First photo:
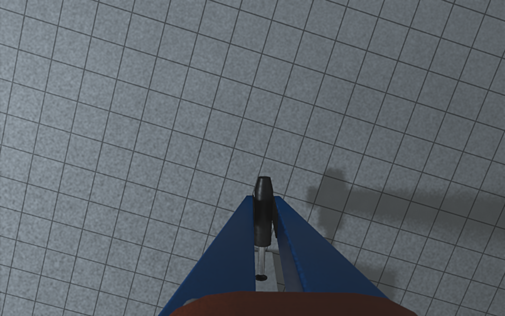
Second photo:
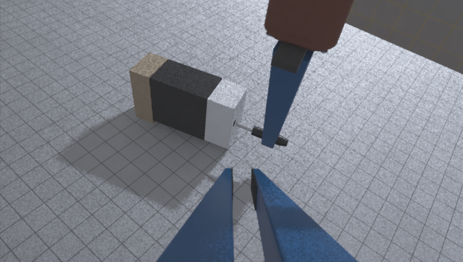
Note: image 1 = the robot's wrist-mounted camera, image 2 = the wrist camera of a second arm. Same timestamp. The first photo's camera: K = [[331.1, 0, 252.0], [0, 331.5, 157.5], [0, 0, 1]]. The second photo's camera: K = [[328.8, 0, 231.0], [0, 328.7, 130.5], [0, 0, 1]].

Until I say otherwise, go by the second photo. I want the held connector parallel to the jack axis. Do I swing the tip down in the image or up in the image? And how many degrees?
0°
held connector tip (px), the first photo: [260, 274]
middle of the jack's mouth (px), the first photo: [260, 277]
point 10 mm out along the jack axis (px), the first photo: [261, 260]
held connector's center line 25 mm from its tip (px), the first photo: [262, 230]
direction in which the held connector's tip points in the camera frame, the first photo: [-0.03, 0.99, 0.17]
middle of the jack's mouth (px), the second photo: [234, 123]
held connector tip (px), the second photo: [236, 123]
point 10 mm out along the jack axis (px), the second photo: [243, 126]
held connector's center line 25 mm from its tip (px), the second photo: [259, 132]
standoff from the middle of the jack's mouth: 2.2 mm
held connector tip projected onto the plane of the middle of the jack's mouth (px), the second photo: [234, 123]
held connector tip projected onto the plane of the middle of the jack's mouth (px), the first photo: [260, 277]
